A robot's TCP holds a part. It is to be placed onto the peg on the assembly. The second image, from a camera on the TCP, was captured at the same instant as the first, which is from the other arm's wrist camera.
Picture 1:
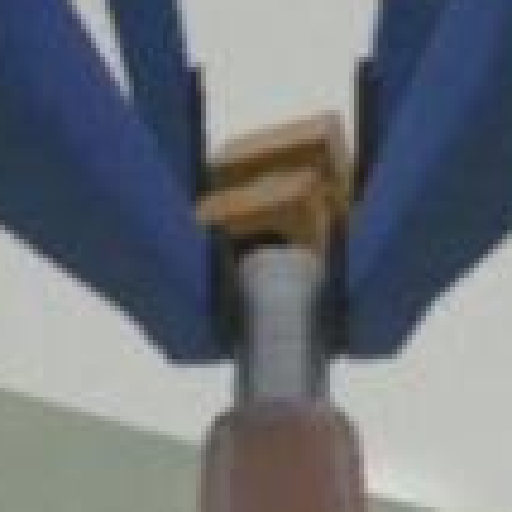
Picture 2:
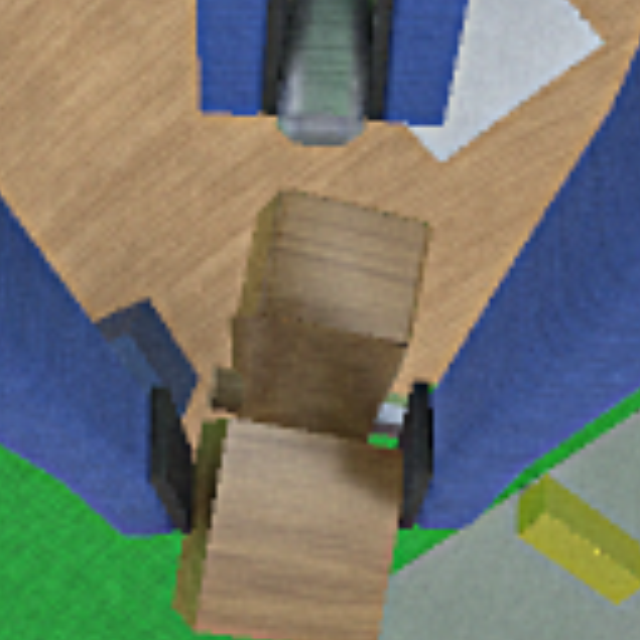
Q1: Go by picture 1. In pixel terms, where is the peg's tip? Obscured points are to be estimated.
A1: (281,266)

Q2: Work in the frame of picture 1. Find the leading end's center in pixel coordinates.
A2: (257,259)

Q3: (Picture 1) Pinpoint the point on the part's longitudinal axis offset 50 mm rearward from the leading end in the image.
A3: (293,180)

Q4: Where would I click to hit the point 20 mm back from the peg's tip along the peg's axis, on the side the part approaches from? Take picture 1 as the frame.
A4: (282,210)

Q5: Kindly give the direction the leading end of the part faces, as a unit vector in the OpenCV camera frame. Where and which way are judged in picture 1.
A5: [0.00, 0.49, -0.87]

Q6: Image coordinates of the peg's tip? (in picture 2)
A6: (318,139)

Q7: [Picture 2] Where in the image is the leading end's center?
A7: (342,216)

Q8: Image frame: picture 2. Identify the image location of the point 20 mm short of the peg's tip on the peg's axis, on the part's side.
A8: (306,277)

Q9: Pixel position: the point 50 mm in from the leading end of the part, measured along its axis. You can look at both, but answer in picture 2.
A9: (276,583)

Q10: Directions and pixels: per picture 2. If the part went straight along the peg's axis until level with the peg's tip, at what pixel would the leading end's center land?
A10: (347,152)

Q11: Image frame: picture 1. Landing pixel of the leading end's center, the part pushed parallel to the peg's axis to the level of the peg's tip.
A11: (255,288)

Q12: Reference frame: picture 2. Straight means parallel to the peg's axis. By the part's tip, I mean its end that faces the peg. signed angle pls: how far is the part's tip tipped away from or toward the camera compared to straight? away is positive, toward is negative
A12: -8°

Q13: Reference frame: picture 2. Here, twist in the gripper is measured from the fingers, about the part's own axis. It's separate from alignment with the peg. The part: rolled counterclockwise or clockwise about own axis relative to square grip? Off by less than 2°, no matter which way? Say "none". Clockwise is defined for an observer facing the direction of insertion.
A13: Clockwise

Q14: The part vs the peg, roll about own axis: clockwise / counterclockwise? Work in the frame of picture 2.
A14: Clockwise

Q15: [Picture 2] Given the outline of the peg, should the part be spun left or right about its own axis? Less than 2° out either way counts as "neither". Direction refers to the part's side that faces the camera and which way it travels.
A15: Left

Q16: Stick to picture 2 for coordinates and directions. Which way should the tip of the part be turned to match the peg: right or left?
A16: Left

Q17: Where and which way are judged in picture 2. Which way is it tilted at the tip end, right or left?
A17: right

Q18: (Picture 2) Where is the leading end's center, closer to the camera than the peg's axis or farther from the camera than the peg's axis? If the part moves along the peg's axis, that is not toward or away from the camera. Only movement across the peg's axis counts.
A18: Farther
